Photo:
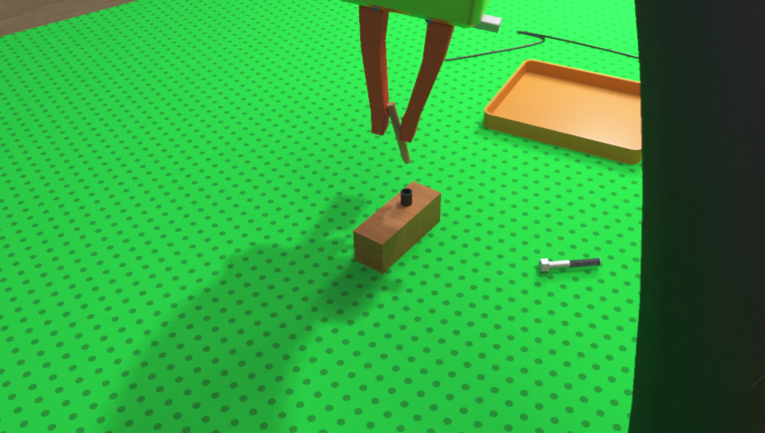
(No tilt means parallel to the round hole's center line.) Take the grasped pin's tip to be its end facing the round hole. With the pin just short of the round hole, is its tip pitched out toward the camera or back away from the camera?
Out toward the camera
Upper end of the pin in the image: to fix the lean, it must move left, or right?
right
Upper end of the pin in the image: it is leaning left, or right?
left
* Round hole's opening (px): (406, 191)
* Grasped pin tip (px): (407, 162)
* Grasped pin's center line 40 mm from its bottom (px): (393, 114)
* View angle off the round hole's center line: 54°
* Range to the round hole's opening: 56.9 cm
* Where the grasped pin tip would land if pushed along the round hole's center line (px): (407, 189)
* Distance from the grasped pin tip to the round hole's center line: 2.7 mm
